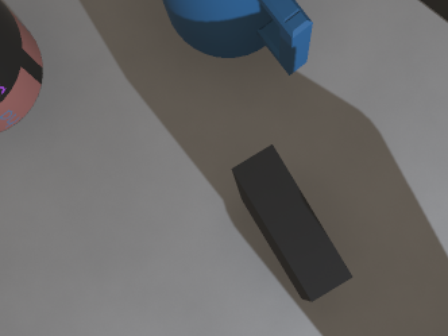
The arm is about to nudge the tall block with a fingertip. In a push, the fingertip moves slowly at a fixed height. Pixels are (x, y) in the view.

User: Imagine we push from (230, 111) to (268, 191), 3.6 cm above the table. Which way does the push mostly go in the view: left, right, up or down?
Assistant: down

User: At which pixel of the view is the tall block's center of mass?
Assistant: (289, 233)

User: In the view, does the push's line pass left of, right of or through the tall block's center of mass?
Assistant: Through it

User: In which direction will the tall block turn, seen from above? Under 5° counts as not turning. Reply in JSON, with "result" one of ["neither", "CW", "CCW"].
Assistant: {"result": "neither"}
